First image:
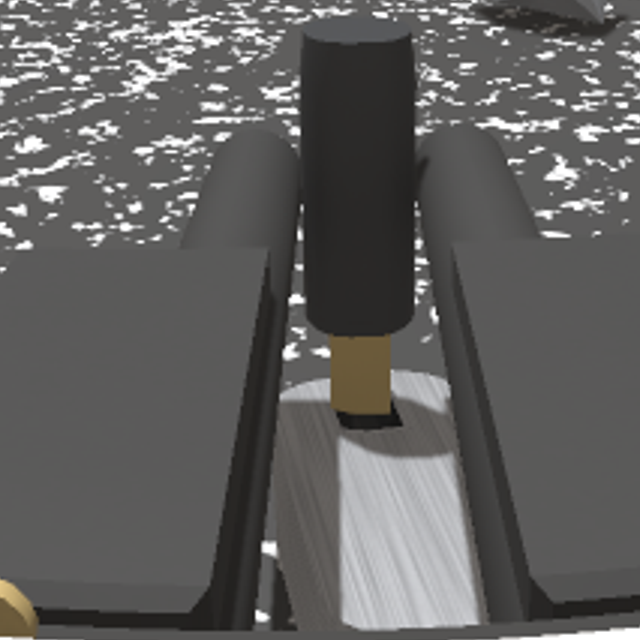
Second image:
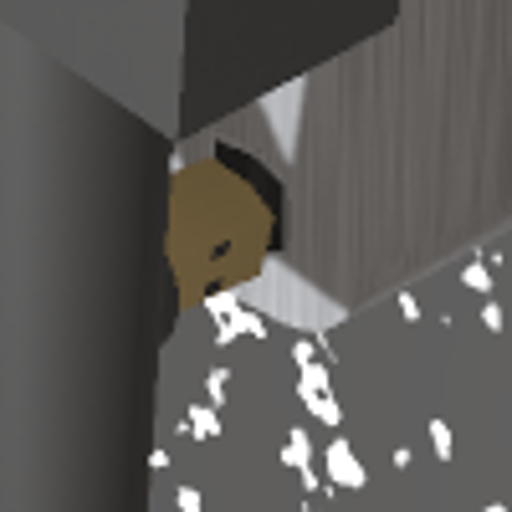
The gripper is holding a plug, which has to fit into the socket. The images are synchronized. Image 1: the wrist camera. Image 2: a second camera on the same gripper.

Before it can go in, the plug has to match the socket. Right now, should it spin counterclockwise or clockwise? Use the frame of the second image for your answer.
counterclockwise

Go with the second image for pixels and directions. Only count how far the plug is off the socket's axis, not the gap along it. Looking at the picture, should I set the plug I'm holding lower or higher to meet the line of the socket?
higher
